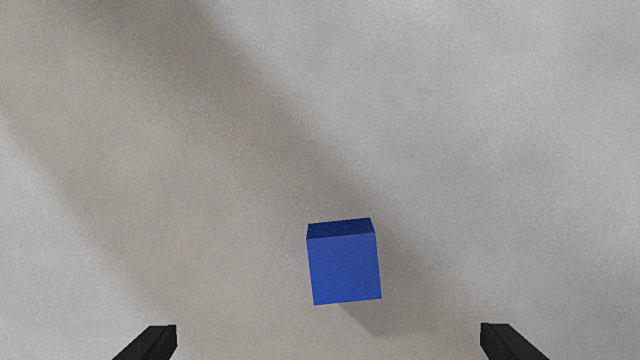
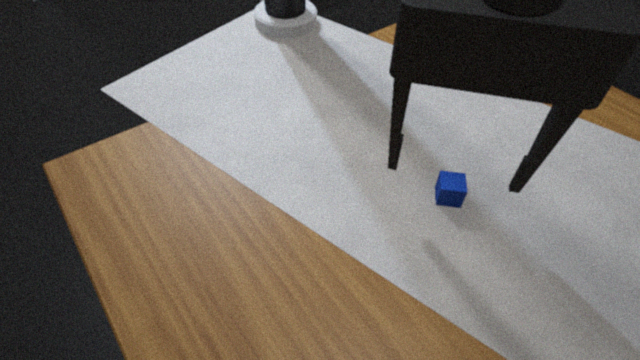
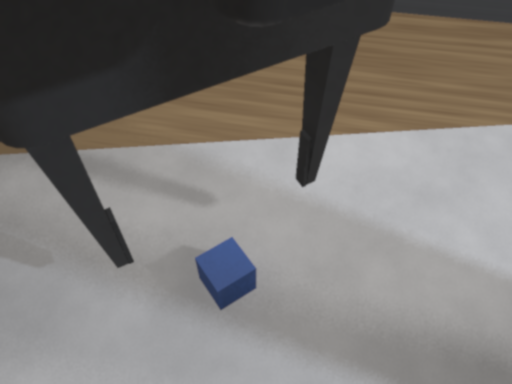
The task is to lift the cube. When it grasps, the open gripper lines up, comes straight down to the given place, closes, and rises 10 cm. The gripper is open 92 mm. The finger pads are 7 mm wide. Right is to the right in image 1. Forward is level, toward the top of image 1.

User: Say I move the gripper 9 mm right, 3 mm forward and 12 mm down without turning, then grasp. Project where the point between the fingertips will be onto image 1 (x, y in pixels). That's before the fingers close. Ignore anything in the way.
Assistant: [354, 310]

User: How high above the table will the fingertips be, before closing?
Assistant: 29 mm

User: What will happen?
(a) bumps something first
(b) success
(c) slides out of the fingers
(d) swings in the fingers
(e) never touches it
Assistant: e

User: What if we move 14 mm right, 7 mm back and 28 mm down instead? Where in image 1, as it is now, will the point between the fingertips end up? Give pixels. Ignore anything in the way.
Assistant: [366, 320]

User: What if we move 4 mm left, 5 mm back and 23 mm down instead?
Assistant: [316, 321]
